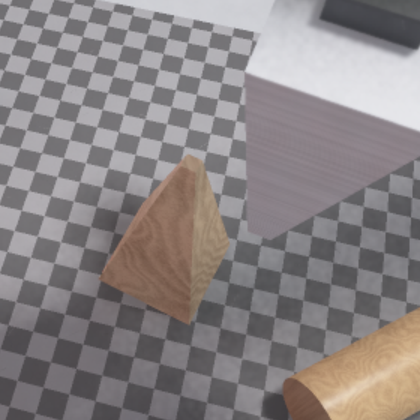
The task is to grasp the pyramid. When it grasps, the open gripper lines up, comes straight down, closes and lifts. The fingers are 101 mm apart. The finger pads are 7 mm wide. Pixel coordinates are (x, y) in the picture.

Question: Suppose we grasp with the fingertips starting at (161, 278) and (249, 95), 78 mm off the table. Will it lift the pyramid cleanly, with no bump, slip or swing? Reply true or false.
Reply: true
